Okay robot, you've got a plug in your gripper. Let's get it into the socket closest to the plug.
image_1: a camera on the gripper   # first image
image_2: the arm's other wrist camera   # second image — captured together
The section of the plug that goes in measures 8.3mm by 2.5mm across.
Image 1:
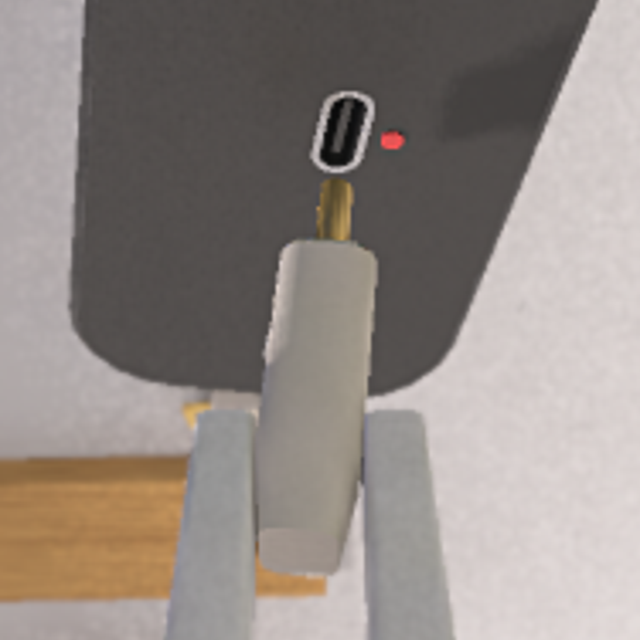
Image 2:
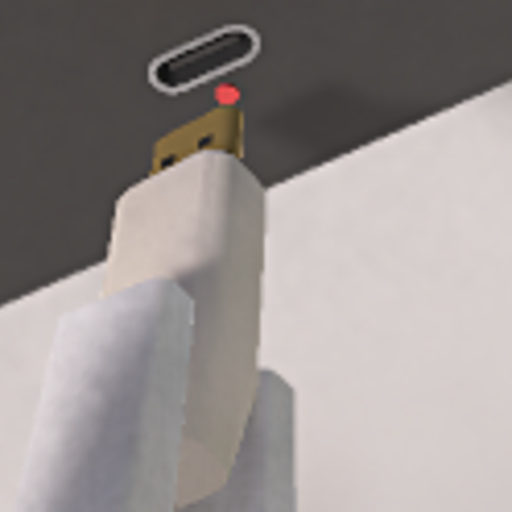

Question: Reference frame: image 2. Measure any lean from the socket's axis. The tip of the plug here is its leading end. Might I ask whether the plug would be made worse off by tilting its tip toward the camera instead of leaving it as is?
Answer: No
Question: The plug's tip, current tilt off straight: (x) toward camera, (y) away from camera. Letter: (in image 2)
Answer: y
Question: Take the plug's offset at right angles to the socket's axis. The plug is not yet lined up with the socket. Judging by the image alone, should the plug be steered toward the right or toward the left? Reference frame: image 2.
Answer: Toward the right
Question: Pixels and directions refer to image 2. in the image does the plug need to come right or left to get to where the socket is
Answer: right
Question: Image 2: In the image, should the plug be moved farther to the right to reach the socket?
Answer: Yes
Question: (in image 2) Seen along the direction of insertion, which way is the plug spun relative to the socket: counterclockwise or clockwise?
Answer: It's spun counterclockwise.
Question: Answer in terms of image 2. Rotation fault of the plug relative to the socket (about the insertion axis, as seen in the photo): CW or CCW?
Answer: CCW
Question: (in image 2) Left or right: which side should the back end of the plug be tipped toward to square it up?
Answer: Right
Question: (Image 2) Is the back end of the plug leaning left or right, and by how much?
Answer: Left, 8°
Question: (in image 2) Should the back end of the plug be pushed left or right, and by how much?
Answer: Right, 8°
